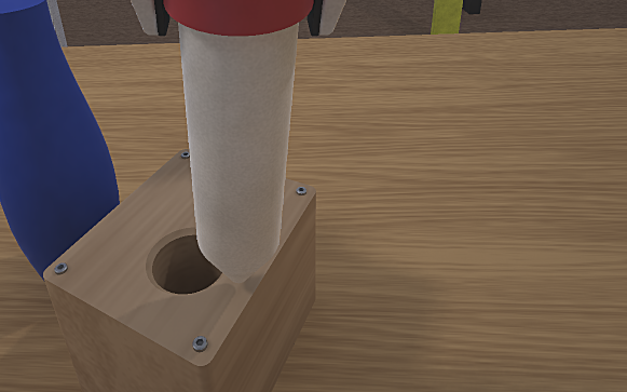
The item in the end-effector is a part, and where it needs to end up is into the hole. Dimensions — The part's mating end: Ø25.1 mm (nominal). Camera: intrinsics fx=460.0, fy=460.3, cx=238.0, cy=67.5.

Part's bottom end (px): (238, 274)
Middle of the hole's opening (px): (188, 258)
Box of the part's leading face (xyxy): [229, 265, 247, 283]
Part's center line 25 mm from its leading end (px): (238, 227)
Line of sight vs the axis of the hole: 44°
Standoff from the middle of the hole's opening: 4.8 mm
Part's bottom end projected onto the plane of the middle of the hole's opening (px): (239, 284)
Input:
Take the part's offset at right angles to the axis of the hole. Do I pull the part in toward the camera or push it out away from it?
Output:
Push it out away from the camera, 14.8 mm.
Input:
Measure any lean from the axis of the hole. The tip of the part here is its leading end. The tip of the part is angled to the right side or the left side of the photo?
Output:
It is angled to the left side.
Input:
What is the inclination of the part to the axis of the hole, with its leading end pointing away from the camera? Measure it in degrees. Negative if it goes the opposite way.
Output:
11
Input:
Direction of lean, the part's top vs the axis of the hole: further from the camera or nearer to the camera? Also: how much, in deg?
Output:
Nearer, 11°
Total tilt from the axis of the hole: 12°
